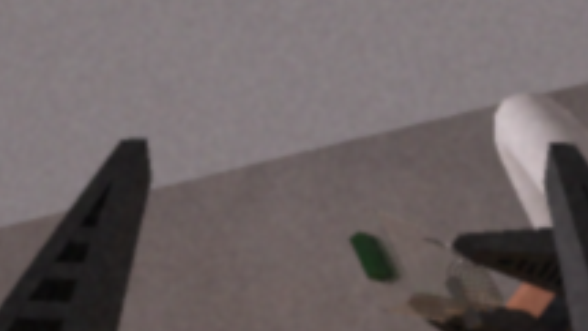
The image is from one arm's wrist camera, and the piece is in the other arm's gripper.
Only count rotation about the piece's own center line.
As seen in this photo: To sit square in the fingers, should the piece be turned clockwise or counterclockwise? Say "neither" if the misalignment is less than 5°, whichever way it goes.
Counterclockwise
